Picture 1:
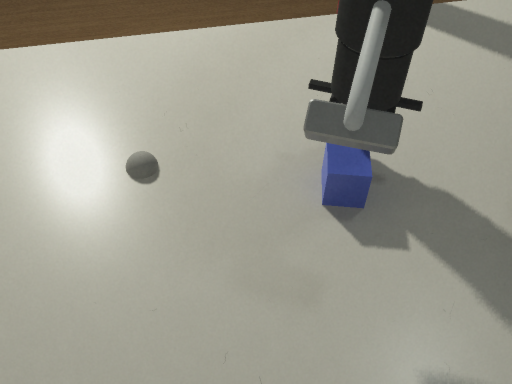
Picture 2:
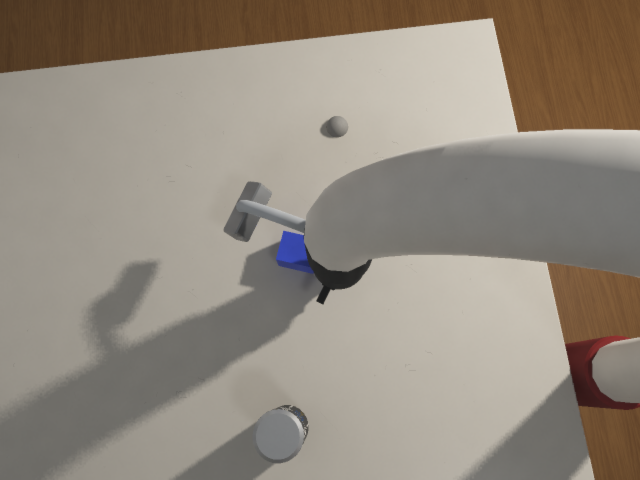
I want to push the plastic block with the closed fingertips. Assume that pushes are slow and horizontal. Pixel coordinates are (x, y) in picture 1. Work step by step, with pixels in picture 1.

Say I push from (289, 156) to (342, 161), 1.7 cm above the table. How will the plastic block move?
Center of mass: (345, 173)
Looking along the push, its line passes 2.0 cm left of the center of mass.
Pushing on the left turns it clockwise.
Answer: It slides, and turns clockwise by about 60° (seen from above).
